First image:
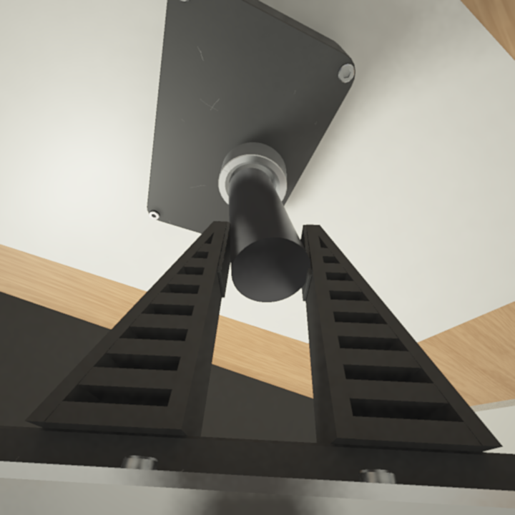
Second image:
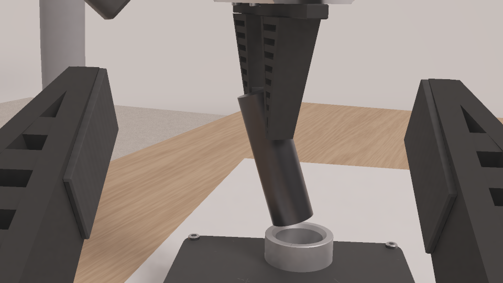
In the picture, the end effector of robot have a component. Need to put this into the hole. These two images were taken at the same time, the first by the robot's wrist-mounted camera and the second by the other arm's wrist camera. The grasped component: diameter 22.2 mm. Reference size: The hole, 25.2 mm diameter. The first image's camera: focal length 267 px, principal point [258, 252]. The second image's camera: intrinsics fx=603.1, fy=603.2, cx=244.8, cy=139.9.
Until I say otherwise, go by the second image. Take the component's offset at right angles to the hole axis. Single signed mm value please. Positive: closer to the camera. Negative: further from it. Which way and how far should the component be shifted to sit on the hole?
-2
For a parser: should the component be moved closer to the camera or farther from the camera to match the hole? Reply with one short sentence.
It should be moved farther from the camera.
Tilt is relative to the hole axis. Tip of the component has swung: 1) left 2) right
2
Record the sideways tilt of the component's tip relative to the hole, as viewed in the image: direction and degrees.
Right, 16.3°
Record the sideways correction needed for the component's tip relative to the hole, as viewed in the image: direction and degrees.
Left, 16.3°
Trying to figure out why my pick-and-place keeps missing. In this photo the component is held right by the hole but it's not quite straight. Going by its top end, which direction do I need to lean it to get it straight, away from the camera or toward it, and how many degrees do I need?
Toward the camera, 3.1°
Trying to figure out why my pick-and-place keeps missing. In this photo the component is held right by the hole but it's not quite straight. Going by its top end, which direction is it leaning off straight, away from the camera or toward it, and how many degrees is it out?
Away from the camera, 3.1°
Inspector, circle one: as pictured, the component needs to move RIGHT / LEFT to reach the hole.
Right
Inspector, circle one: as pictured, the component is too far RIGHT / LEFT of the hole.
Left
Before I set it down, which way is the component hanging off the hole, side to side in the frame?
Left
